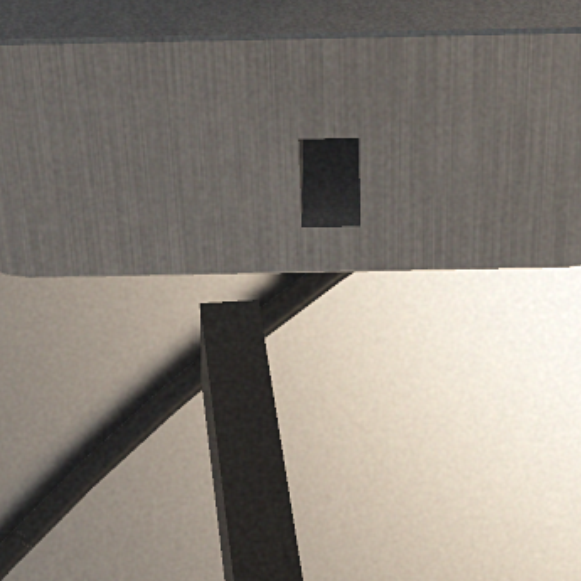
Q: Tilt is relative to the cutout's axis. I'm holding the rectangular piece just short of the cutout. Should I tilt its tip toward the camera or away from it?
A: Away from the camera.
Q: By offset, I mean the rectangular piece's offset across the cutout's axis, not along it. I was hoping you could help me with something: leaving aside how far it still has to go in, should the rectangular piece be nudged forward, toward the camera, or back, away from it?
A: back
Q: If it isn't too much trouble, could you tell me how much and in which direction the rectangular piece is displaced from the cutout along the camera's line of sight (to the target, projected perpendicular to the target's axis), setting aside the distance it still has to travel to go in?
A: 6.5 mm toward the camera
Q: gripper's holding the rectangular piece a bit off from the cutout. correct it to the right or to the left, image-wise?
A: to the right
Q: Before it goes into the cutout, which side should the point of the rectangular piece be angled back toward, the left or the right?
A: It should be angled back toward the right.
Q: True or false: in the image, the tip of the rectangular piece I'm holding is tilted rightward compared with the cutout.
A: False
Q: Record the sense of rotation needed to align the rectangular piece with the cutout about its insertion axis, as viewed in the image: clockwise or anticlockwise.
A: anticlockwise
